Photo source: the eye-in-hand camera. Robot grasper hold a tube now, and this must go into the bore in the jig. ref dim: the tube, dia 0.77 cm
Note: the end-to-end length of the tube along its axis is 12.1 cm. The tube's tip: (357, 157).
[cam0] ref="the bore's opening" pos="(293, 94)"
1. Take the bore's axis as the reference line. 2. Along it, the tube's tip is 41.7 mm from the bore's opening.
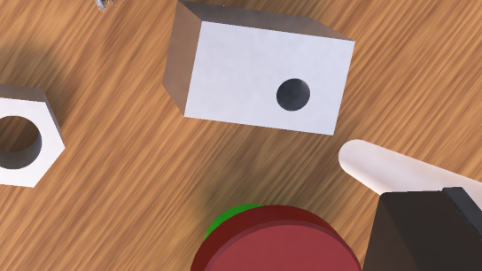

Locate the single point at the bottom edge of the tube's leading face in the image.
(357, 176)
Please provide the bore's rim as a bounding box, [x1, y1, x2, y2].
[276, 78, 310, 111]
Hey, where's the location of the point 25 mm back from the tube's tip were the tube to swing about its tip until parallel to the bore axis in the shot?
(417, 210)
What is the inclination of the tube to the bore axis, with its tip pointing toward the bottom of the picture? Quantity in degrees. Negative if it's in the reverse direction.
+17
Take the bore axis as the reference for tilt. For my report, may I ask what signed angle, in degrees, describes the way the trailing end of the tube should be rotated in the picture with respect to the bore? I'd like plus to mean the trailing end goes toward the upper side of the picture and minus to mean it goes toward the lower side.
-17°
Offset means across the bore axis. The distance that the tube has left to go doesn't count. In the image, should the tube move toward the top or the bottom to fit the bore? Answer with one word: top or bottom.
top
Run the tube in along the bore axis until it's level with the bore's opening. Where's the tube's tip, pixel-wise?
(289, 97)
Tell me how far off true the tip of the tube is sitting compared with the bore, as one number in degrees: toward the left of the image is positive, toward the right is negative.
-16°
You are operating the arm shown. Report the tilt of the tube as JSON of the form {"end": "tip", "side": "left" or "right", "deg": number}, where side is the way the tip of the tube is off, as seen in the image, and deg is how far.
{"end": "tip", "side": "right", "deg": 16}
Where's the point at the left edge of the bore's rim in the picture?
(276, 95)
